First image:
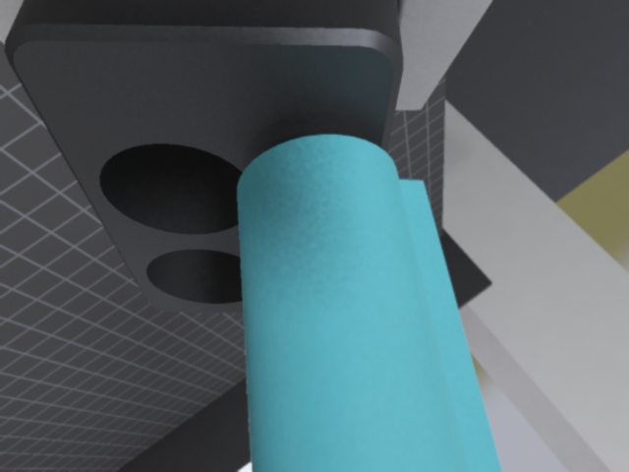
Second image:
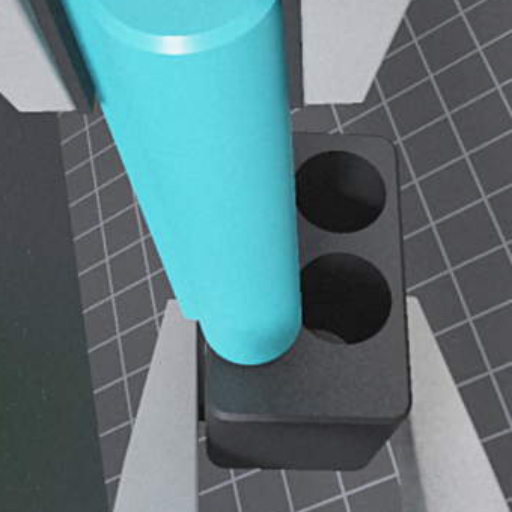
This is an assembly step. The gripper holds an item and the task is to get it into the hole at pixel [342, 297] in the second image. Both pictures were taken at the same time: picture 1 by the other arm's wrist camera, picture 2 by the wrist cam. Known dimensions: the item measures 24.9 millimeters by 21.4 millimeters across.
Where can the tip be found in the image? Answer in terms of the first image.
(316,182)
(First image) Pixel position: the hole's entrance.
(179,194)
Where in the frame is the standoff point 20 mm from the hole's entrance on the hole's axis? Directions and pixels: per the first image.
(158,320)
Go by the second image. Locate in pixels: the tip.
(251,319)
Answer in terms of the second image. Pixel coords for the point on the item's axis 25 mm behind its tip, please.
(241,269)
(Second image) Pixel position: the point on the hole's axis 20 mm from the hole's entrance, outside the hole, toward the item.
(356,258)
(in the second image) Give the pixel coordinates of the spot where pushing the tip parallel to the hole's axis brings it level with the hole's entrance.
(251,323)
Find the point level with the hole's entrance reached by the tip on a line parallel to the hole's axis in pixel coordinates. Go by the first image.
(316,166)
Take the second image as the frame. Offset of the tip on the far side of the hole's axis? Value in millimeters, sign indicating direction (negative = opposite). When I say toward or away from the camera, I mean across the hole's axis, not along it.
-11
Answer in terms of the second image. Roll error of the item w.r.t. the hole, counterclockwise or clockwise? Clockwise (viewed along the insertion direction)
Clockwise
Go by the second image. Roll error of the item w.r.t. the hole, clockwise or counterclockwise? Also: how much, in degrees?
Clockwise, 11°
